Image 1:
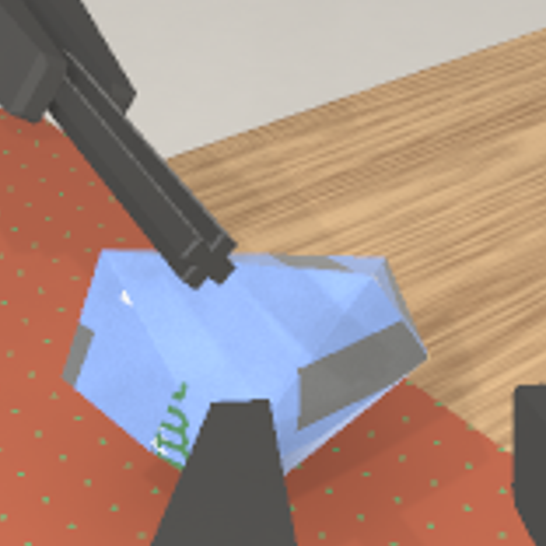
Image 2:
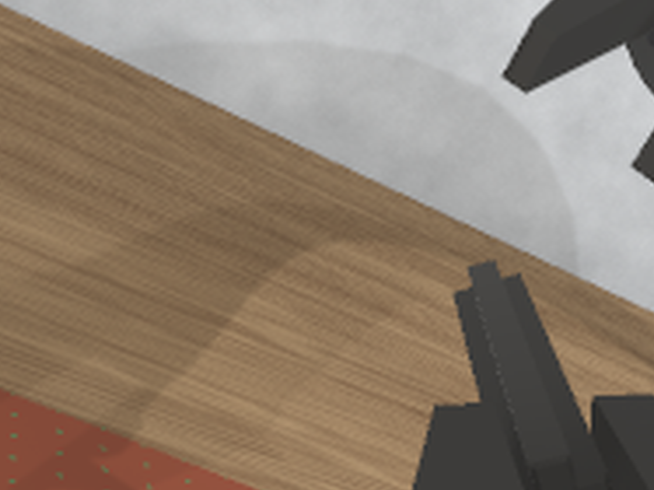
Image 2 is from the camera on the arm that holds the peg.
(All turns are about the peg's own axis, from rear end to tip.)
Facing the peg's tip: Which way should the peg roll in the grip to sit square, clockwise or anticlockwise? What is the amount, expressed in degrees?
14° anticlockwise
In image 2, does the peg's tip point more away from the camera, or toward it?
away
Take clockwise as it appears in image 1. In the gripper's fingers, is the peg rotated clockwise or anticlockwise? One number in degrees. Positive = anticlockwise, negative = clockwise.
-14
